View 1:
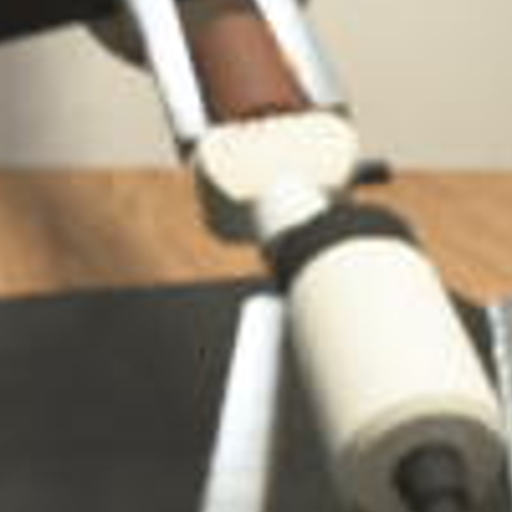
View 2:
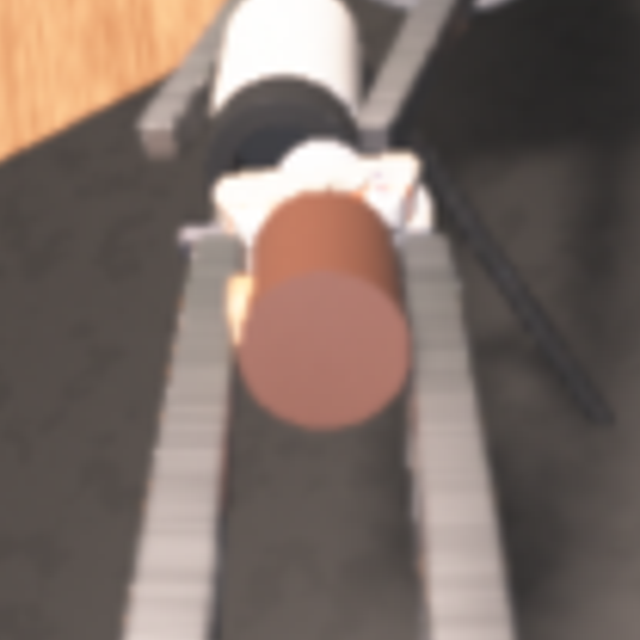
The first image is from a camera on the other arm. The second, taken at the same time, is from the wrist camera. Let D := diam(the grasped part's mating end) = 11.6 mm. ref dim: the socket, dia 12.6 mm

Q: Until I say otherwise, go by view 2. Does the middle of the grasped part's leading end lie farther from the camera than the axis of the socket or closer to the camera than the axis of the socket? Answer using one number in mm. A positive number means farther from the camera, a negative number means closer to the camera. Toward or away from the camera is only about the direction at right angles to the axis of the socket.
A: -0.7
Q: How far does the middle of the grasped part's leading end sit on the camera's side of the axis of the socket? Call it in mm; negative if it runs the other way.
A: +0.7
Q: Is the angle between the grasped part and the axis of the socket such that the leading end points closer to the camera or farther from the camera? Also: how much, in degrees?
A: 10.1° farther
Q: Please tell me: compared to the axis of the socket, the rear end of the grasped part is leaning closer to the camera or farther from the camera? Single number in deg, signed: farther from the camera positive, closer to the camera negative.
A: -10.1
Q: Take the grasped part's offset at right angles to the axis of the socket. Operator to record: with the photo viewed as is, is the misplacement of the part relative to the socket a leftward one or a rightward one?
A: Rightward
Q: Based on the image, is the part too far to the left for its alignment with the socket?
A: No
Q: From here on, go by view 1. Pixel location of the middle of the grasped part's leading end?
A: [301, 251]
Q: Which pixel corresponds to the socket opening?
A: [346, 263]
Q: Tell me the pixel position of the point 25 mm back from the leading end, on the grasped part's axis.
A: [265, 143]
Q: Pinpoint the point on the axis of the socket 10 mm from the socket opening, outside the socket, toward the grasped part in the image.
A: [332, 225]
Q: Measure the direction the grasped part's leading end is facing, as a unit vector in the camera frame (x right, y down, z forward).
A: [0.25, 0.57, -0.78]
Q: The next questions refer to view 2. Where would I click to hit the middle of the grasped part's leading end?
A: [324, 186]
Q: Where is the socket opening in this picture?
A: [282, 170]
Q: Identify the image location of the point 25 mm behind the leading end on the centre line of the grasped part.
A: [324, 257]
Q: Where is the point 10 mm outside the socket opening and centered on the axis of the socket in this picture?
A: [278, 208]
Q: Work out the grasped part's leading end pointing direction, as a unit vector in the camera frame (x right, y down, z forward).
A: [0.02, -0.18, 0.98]
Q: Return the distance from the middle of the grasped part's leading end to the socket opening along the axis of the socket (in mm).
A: 5.0
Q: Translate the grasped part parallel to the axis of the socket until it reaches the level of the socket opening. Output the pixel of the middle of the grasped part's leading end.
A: [324, 168]
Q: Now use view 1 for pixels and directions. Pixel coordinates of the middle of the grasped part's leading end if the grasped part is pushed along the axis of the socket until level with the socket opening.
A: [307, 270]
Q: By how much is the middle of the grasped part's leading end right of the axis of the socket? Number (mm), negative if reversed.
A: -5.3
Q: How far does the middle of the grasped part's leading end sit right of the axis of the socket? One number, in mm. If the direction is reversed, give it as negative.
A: -5.3
